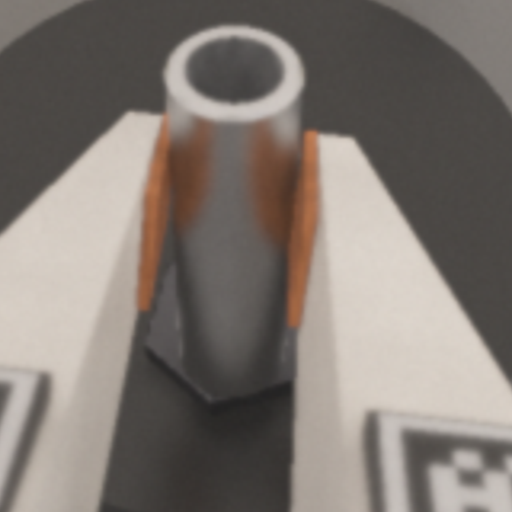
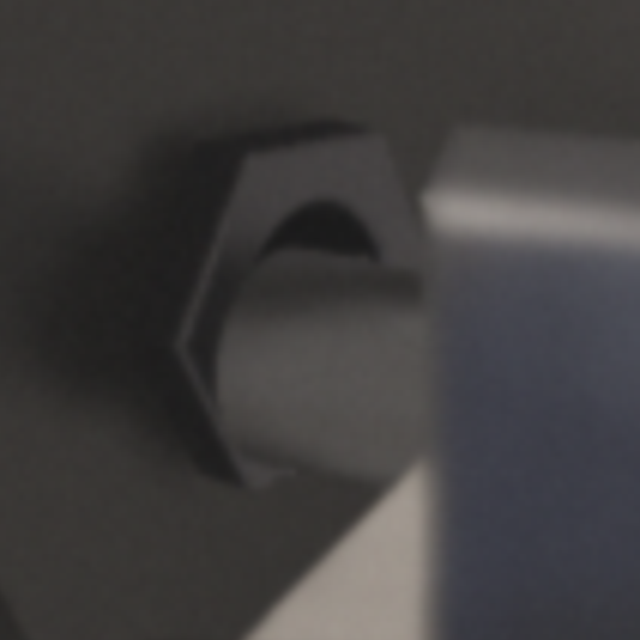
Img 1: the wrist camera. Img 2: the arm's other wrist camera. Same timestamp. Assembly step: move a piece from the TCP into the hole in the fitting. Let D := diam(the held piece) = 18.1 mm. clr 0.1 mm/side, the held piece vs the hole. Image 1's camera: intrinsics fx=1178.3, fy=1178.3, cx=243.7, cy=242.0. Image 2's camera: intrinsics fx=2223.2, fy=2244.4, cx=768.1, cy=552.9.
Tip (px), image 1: x=232, y=352
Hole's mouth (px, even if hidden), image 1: x=234, y=317
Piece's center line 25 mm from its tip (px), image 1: x=233, y=261
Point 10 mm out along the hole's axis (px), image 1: x=233, y=290
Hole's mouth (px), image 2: x=318, y=309
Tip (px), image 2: x=281, y=357
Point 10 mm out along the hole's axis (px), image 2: x=410, y=333
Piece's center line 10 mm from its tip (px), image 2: x=386, y=378
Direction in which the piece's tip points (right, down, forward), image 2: [-0.92, -0.19, 0.33]
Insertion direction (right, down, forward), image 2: [-0.86, -0.25, 0.45]
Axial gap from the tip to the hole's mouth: 3 mm
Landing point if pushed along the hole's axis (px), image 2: x=251, y=348
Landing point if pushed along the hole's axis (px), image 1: x=232, y=360

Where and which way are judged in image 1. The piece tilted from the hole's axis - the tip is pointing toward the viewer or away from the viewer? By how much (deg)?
Toward, 8°

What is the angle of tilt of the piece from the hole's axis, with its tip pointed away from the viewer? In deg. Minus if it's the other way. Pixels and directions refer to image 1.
-8

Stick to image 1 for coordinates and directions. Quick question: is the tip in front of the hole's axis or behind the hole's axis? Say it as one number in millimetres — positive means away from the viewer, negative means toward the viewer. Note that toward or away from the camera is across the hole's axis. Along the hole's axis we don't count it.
-9
